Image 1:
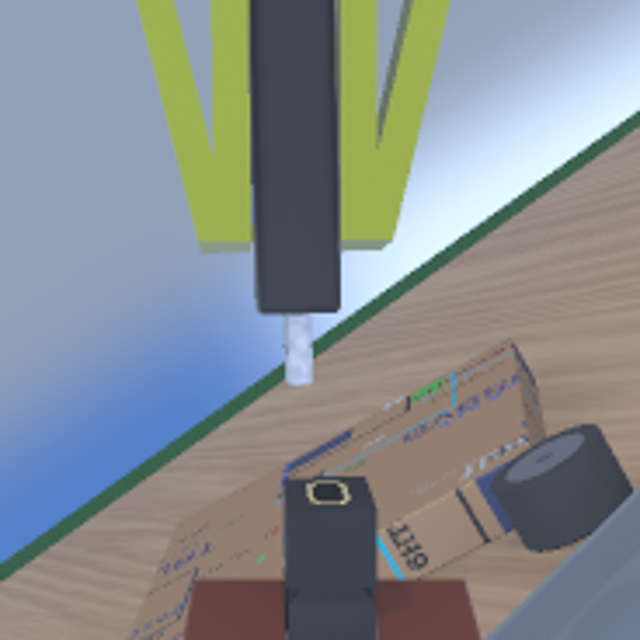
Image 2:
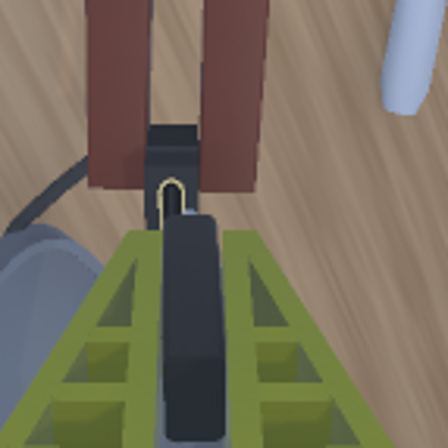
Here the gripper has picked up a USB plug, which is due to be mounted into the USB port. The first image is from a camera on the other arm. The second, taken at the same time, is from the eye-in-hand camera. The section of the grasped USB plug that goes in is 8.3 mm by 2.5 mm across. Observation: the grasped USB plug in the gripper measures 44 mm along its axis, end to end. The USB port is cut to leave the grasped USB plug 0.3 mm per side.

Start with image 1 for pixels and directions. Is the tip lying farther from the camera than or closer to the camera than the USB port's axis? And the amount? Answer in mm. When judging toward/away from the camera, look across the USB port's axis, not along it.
0 mm
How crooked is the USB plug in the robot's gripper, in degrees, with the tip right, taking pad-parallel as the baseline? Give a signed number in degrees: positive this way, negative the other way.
1
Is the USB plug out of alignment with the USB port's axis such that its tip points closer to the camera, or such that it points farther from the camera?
Closer
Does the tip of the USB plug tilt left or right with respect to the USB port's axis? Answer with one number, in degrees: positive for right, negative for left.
1
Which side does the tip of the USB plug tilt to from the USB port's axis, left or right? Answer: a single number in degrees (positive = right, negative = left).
1
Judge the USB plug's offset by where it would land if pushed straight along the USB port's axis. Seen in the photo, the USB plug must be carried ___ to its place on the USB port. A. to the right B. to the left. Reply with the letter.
A
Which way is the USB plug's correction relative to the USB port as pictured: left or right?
Right
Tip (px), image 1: [299, 383]
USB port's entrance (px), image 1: [328, 493]
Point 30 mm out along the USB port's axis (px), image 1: [327, 194]
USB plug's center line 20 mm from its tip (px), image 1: [293, 179]
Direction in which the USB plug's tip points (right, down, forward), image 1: [0.03, 0.99, 0.16]
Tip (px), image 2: [189, 231]
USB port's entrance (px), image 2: [171, 207]
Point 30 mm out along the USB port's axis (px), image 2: [168, 282]
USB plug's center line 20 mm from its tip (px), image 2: [191, 299]
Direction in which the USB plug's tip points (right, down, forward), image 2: [-0.02, -0.28, 0.96]
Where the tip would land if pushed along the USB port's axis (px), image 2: [189, 205]
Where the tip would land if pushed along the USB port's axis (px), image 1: [299, 494]
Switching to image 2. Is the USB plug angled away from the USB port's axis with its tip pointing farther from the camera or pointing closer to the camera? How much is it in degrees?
7° closer
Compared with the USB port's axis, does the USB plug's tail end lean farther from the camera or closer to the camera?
Farther
